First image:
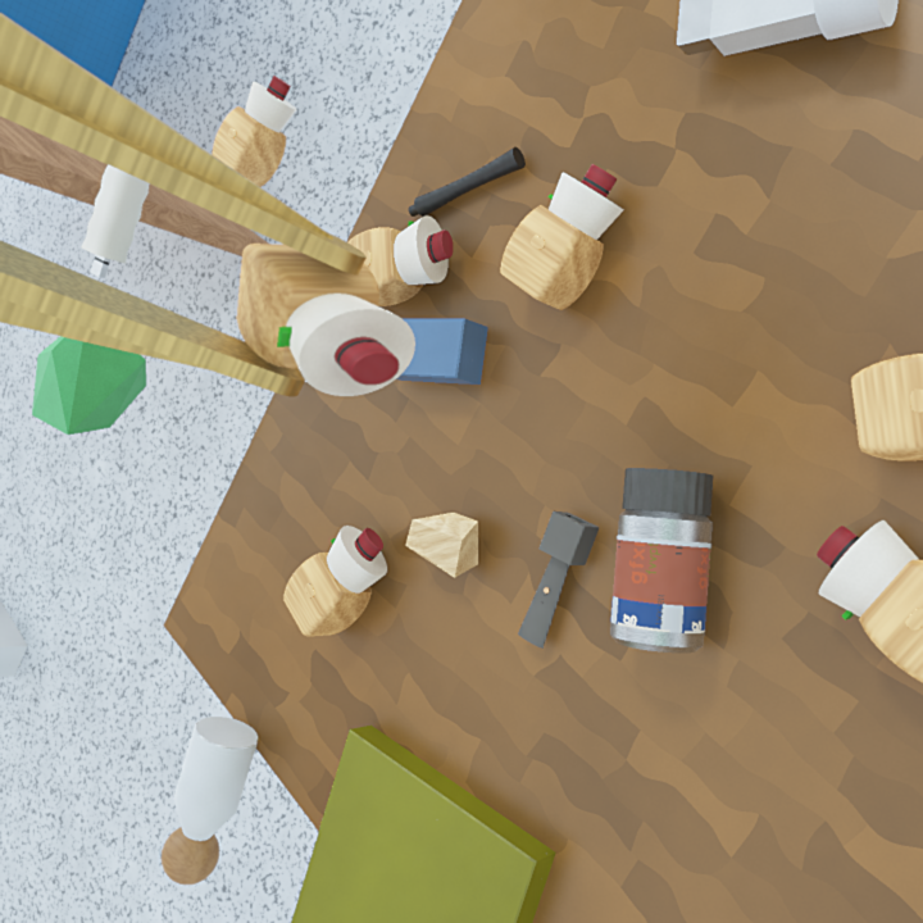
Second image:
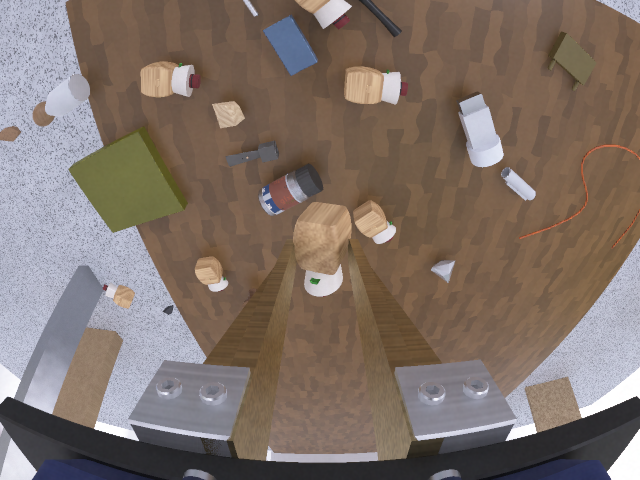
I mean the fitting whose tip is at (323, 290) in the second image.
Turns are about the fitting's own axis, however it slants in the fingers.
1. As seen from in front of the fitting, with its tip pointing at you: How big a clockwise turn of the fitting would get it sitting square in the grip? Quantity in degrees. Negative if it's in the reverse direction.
20

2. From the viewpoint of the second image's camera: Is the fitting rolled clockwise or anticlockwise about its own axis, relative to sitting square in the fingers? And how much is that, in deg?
Clockwise, 20°

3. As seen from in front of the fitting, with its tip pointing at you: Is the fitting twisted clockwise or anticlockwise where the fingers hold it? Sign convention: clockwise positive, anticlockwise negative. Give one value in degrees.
-20

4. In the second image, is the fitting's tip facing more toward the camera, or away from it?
Away

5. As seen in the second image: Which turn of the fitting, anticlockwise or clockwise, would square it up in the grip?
Anticlockwise
